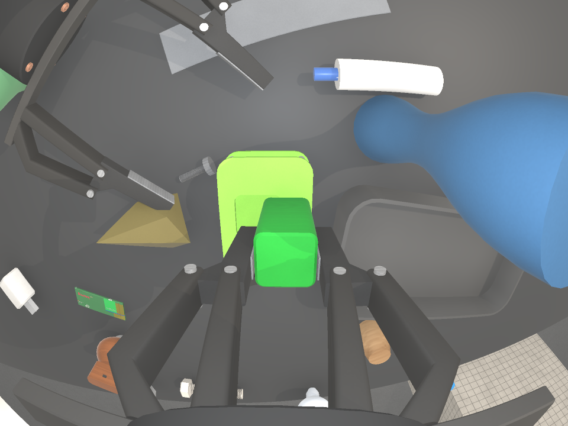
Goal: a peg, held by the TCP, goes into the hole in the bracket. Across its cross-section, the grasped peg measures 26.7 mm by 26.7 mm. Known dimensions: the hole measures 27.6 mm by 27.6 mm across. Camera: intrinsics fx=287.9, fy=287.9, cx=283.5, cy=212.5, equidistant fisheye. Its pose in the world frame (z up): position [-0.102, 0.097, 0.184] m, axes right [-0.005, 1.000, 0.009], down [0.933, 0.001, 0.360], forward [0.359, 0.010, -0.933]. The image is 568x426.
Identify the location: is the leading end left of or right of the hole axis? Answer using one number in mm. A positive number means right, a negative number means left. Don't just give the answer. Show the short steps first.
Leading end at (286, 218), hole at (258, 217)
Gap along the axis ≈ 1.0 mm
Pushed straight in, it lands at (286, 218)
Its miss has a component of 28.2 px right
Scale that way ≈ 1.68 px/mm
Offset = 28.2 / 1.68 = 16.8 mm
Final answer: +16.8
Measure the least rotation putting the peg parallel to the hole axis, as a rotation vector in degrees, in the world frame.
[-1, 2, 0]
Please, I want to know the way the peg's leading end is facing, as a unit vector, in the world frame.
[0.03, 0.03, -1.00]
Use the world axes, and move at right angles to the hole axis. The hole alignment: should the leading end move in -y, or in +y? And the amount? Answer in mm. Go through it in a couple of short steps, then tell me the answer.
Move right ≈ -16.7 mm, along [0.08, 1.00, 0.00]
Move away from the camera ≈ 0.7 mm, along [1.00, -0.08, 0.00]
y: -16.7 × 1.0 + 0.7 × -0.08 = -16.8 mm
Final answer: -y, 16.8 mm
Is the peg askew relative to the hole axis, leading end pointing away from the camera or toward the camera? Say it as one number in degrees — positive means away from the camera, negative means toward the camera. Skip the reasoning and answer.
+2
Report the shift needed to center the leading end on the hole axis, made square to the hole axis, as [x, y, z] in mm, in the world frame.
[-0.7, -16.7, 0.0]
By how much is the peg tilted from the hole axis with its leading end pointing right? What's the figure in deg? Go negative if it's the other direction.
+2
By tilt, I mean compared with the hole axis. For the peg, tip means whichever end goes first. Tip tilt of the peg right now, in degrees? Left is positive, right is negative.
-2°
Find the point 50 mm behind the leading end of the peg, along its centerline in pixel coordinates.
(285, 259)
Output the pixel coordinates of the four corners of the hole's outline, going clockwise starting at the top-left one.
(234, 194), (281, 194), (281, 237), (236, 237)
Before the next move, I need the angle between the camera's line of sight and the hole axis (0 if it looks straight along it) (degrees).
22°
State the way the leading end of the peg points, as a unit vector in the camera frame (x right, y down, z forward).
[0.02, -0.33, 0.94]
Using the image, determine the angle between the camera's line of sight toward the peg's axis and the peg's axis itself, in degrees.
20°
